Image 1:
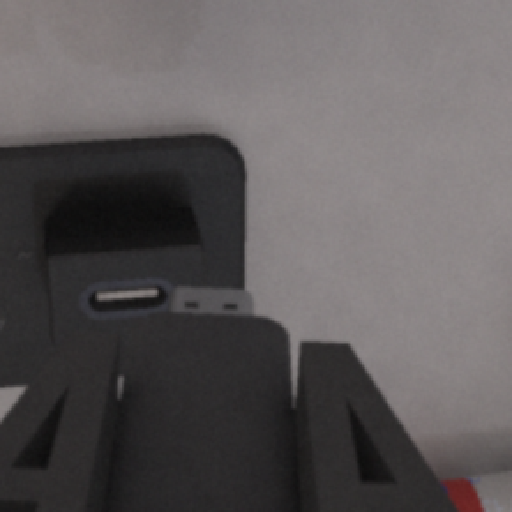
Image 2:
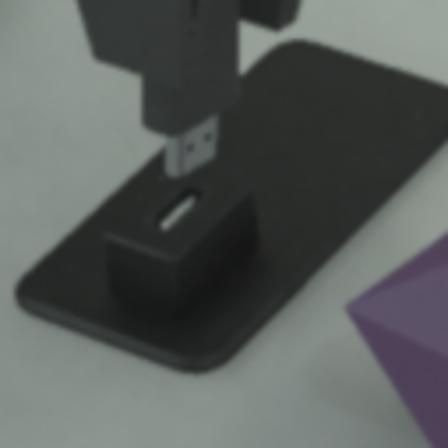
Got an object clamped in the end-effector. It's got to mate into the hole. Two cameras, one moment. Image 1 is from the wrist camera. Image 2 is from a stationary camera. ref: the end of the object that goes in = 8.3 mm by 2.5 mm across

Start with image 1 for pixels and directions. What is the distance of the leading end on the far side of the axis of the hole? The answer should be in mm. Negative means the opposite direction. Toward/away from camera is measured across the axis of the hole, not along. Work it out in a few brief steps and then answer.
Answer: Image 1: leading end at [211, 297], hole at [127, 298]
Image 2: leading end at [191, 163], hole at [177, 207]
Let g be the gap along the axis, d the offset away from image 1's camera, and s the offset to the right in image 1
s ≈ 8.5 mm
In image 1 it looks 1.3 mm out along the axis: 0.54 g + 0.84 d - 0.05 s = 1.3
In image 2 it looks 5.0 mm out along the axis: 0.79 g + 0.31 d - 0.52 s = 5.0
Solving: g = 14.9 mm, d = -7.5 mm
Answer: -7.5
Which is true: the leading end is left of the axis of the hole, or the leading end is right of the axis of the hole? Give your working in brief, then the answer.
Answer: Leading end at [211, 297], hole at [127, 298]
Gap along the axis ≈ 14.9 mm
Pushed straight in, it lands at [190, 224]
Its miss has a component of 76.9 px right
Scale that way ≈ 9.09 px/mm
Offset = 76.9 / 9.09 = 8.5 mm
Answer: right
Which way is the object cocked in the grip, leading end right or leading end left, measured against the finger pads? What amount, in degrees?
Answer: 0°
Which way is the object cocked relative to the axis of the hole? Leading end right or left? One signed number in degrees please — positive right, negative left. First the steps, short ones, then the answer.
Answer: Leading end at [211, 297]
20 mm back along its center line: [205, 433]
If it were straight, that would be at [248, 428]
The difference has a component of 42.7 px left
At about 12.21 px/mm, that's 42.7 / 12.21 = 3.5 mm
Its rear end leans asin(3.5 / 20) = 10° that way, so its leading end points right
Answer: 10
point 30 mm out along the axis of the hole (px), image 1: [157, 481]
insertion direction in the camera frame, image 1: [-0.15, -0.43, 0.89]
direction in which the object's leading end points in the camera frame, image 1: [0.02, -0.45, 0.89]
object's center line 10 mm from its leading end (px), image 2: [190, 90]
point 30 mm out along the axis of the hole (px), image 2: [154, 12]
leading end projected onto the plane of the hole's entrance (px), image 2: [202, 259]
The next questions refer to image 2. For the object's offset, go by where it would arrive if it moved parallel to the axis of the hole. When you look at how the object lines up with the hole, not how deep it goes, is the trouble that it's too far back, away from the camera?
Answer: No
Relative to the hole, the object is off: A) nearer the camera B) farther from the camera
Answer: A
